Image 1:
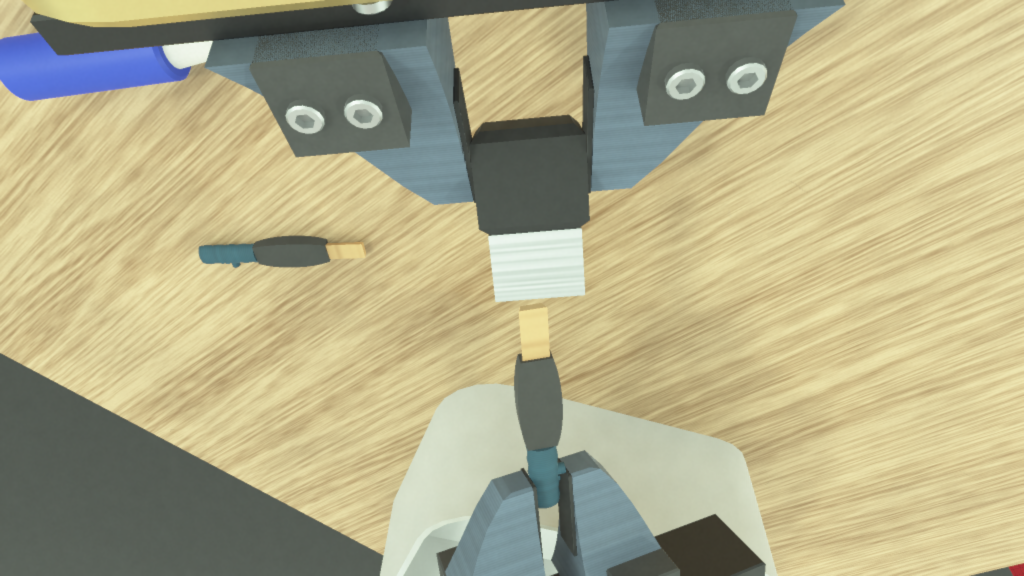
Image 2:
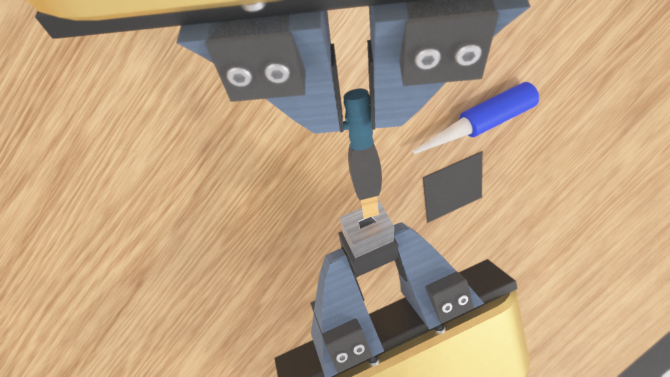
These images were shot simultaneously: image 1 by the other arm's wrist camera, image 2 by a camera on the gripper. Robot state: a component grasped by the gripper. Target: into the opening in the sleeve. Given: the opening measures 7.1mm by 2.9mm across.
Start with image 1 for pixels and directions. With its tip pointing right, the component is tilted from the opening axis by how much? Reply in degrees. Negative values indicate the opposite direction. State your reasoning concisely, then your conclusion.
Tip at (532, 306)
50 mm back along its center line: (543, 477)
If it were straight, that would be at (548, 498)
The difference has a component of 3.3 px left
At about 4.1 px/mm, that's 3.3 / 4.1 = 0.8 mm
Its tail end leans asin(0.8 / 50) = 1° that way, so its tip points right
Answer: +1

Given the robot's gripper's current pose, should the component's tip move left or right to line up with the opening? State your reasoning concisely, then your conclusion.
Tip at (532, 306), opening at (539, 286)
Gap along the axis ≈ 4.5 mm
Pushed straight in, it lands at (530, 286)
Its miss has a component of 9.2 px left
Scale that way ≈ 4.83 px/mm
Offset = 9.2 / 4.83 = 1.9 mm
Answer: right

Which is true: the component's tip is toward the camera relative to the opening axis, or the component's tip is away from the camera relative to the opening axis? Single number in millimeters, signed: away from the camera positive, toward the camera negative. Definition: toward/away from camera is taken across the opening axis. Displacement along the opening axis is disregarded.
0.0

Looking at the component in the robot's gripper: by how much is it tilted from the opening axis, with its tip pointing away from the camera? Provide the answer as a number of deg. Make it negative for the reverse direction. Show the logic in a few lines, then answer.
Tip at (532, 306)
50 mm back along its center line: (543, 477)
If it were straight, that would be at (548, 498)
The difference has a component of 18.8 px away from the camera
At about 2.73 px/mm, that's 18.8 / 2.73 = 6.9 mm
Its tail end leans asin(6.9 / 50) = 8° that way, so its tip points toward the camera
Answer: -8

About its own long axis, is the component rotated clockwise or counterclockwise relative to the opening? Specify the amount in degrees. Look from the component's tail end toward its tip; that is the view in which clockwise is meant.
10° clockwise

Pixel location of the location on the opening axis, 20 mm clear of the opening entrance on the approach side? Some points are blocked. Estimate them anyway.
(546, 370)

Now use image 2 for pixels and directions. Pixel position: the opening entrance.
(366, 221)

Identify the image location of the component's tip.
(370, 214)

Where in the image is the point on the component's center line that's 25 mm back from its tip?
(365, 171)

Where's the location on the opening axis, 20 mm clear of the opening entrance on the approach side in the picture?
(364, 196)

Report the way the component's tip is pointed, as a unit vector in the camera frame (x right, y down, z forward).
[0.14, 0.63, 0.76]

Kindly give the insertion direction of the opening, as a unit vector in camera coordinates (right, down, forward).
[0.10, 0.53, 0.84]

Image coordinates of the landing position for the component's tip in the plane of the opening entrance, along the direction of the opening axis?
(370, 220)
